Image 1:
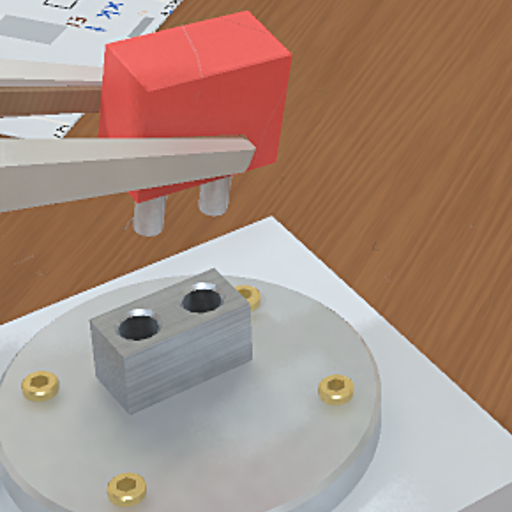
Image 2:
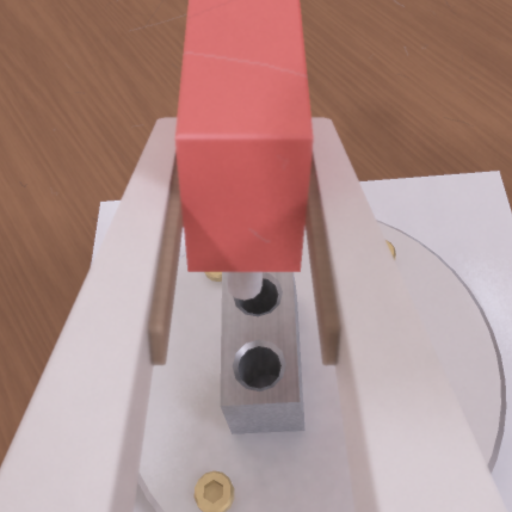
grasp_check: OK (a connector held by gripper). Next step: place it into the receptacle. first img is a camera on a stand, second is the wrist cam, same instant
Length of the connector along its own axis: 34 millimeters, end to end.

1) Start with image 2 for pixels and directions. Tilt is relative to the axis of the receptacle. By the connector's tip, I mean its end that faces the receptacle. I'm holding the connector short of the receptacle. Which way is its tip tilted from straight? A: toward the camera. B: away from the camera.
A
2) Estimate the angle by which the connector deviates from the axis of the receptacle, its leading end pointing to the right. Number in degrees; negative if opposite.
-8
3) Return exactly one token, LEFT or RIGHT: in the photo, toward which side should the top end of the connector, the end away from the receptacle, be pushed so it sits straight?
LEFT
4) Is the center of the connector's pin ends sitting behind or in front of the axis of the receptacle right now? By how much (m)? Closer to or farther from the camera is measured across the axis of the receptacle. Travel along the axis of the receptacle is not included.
behind, 0.0031 m
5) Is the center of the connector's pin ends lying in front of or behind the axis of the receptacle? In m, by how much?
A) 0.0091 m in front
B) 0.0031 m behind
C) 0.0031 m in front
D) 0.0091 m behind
B
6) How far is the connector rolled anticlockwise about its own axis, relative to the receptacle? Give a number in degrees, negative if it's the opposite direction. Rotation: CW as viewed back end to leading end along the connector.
0
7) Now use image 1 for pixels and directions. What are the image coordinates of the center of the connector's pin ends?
[180, 216]
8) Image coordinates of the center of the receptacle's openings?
[170, 311]
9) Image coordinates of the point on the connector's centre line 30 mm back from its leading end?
[198, 68]
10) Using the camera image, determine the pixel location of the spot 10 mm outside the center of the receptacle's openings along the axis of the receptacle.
[166, 264]
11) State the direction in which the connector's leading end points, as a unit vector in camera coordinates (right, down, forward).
[-0.21, 0.79, 0.58]
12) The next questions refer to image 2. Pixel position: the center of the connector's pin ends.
[244, 248]
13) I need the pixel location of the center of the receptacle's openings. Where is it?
[258, 328]
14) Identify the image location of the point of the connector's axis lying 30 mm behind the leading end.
[244, 82]
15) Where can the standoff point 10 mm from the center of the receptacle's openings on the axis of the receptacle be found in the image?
[250, 298]
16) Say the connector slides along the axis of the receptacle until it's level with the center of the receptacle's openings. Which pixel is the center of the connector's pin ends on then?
[258, 309]
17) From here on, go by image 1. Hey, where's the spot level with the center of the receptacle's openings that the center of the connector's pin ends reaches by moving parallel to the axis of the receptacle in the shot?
[187, 304]
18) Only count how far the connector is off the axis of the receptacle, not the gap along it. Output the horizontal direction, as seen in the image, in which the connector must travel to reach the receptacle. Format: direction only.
left
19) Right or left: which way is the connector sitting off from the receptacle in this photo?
right
